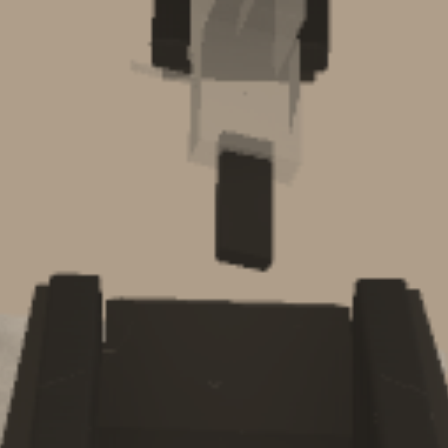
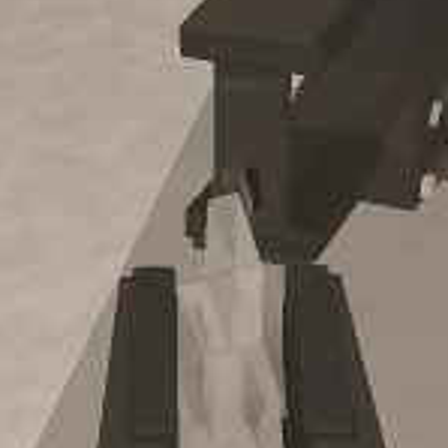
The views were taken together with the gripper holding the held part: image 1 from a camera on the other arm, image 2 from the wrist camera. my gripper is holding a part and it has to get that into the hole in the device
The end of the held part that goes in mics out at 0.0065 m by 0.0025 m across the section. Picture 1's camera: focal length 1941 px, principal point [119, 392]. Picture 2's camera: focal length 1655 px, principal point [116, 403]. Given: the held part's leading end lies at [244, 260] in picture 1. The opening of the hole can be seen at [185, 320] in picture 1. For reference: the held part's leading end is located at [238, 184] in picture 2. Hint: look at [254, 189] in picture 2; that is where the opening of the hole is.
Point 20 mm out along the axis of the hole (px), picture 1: [192, 175]
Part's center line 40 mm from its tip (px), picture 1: [246, 11]
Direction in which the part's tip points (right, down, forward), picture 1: [-0.04, 0.81, -0.59]
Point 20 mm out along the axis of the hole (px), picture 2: [260, 253]
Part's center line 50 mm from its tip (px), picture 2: [230, 379]
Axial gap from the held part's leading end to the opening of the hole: 10 mm
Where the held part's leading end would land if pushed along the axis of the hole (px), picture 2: [236, 153]
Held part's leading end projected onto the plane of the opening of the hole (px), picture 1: [241, 337]
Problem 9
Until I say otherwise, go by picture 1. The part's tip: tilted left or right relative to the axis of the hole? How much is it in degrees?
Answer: Right, 1.0°
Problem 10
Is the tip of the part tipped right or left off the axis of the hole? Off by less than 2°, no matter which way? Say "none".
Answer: none
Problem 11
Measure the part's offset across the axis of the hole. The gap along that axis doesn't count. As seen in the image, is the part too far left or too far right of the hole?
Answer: Too far right
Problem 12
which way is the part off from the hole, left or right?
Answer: right
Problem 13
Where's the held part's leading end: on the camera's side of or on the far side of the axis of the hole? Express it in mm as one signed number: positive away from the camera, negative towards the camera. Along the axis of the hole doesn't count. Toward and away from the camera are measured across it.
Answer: 3
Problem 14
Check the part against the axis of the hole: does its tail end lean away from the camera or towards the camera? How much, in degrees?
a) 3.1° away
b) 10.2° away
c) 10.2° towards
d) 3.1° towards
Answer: a
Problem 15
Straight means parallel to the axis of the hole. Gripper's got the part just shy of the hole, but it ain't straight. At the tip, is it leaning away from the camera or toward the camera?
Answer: Toward
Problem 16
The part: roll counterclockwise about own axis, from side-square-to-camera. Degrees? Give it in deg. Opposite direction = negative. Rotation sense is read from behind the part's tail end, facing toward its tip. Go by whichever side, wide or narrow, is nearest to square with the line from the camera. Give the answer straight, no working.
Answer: 18.5
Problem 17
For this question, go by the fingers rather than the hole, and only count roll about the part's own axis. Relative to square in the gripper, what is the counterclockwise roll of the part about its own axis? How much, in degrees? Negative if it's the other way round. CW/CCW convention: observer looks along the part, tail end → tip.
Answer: 17.3
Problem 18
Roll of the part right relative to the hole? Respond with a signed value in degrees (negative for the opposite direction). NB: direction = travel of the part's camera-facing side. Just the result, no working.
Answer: 17.3
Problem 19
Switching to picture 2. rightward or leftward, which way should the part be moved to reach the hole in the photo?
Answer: rightward
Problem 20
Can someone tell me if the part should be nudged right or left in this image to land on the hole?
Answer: It should be nudged right.
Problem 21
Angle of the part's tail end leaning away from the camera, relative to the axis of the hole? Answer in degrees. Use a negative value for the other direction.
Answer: 0.7
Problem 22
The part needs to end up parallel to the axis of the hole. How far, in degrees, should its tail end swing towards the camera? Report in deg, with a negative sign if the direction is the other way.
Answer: 0.7
